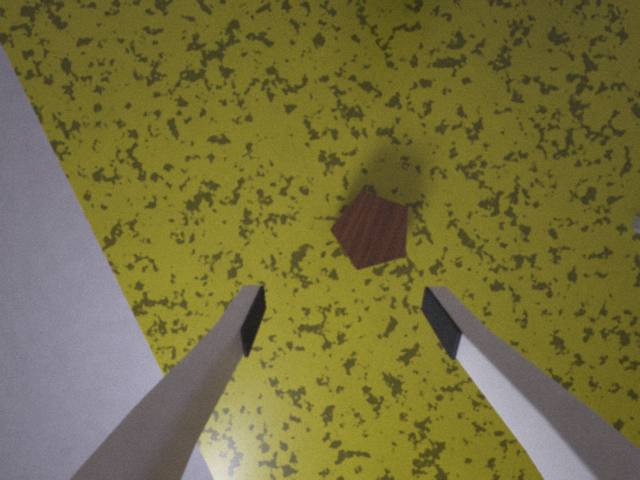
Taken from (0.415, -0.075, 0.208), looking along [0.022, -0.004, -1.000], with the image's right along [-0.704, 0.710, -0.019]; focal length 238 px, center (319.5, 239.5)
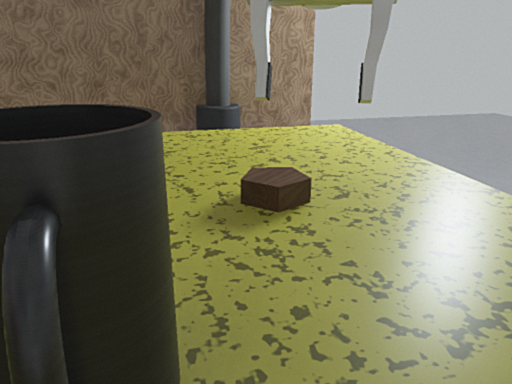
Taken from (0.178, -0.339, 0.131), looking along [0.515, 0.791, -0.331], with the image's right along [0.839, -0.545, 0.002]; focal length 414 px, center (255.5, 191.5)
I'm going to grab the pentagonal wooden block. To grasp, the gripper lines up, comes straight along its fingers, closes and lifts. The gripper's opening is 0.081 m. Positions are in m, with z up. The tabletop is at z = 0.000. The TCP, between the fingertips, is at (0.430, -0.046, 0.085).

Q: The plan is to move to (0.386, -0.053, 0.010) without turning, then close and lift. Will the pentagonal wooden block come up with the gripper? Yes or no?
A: Yes

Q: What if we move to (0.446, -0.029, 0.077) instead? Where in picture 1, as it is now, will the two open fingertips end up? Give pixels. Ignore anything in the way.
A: (270, 335) and (417, 337)

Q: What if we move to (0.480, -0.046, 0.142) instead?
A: (96, 467) and (379, 474)
